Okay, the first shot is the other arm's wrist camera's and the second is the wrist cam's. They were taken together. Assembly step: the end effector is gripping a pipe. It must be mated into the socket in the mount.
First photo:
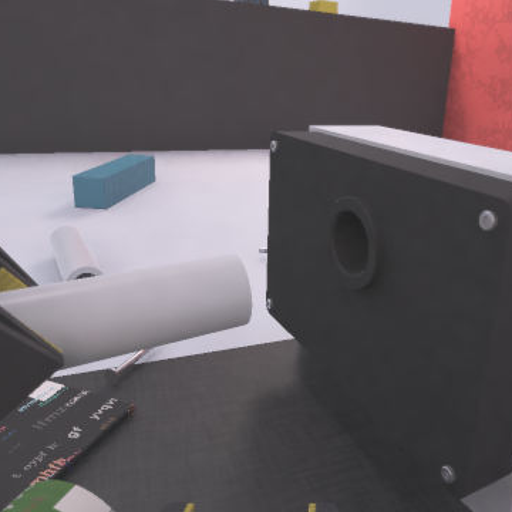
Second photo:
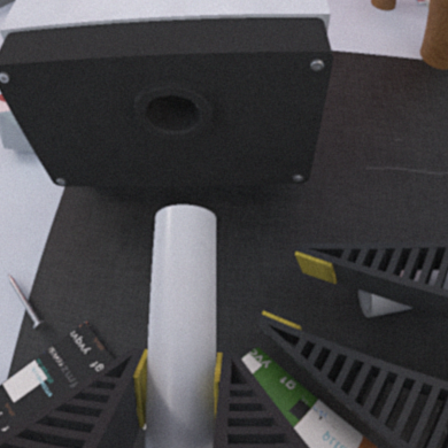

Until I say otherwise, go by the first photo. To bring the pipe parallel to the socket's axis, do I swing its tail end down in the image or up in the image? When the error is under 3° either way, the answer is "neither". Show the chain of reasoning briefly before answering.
Tip at [238, 288]
30 mm back along its center line: [117, 313]
If it were straight, that would be at [116, 309]
The difference has a component of 4.3 px down in the image
At about 4.28 px/mm, that's 4.3 / 4.28 = 1.0 mm
Its tail end leans asin(1.0 / 30) = 2° that way, so its tip points up in the image
=> neither
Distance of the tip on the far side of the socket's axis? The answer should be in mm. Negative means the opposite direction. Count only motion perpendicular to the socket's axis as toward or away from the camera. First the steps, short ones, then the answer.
The first photo: tip at [238, 288], socket at [348, 243]
The second photo: tip at [185, 218], socket at [172, 115]
Let g be the gap along the axis, d the offset away from the first photo's camera, and s the offset downward in the first photo
s ≈ 7.8 mm
In the first photo it looks 30.5 mm out along the axis: 0.84 g + 0.54 d - 0.02 s = 30.5
In the second photo it looks 7.0 mm across the axis (right is positive): -0.82 d + 0.57 s = 7.0
Solving: g = 38.5 mm, d = -3.1 mm
=> -3.1
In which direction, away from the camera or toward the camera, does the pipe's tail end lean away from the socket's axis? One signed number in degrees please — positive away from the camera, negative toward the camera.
1
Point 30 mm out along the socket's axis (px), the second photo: [166, 187]
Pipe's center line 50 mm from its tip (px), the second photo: [181, 377]
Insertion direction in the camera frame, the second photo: [-0.03, -0.78, 0.63]
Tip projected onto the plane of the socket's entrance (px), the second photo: [190, 125]
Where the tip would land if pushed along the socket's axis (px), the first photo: [357, 268]
